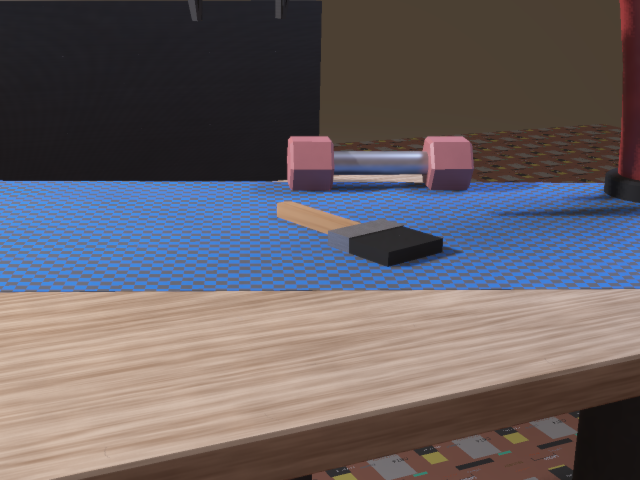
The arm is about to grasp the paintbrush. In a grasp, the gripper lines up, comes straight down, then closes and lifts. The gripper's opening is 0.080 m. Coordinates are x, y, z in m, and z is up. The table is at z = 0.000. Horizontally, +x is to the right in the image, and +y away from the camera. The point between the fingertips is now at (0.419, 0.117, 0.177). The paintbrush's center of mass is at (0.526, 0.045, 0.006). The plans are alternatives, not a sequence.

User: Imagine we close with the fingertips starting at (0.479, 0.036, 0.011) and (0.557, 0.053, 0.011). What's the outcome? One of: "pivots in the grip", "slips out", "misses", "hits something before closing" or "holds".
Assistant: hits something before closing

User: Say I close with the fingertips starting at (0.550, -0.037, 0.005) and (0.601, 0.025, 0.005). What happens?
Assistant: It slips out as the fingers close.

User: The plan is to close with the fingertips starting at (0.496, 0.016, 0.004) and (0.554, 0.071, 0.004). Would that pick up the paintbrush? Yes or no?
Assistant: Yes
